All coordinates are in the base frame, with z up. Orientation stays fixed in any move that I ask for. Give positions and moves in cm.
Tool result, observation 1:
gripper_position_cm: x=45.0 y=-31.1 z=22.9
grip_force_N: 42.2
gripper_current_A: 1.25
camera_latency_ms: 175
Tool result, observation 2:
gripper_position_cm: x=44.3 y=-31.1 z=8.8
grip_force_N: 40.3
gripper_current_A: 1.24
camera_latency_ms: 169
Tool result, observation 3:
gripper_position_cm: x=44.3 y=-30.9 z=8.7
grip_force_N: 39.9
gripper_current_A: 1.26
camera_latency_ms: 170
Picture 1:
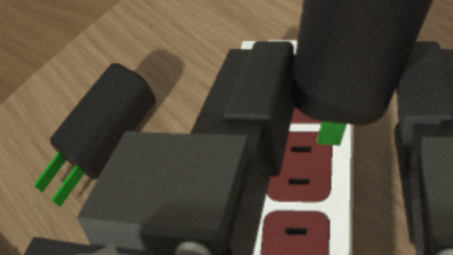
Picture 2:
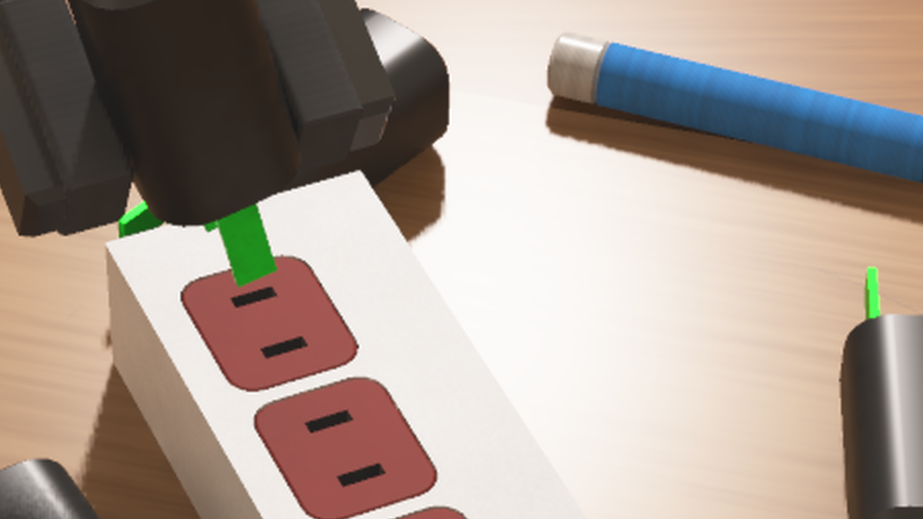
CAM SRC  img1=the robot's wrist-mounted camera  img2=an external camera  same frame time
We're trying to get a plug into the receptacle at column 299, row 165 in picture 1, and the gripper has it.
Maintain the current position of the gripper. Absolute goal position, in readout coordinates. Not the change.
x=44.3 y=-30.9 z=8.7
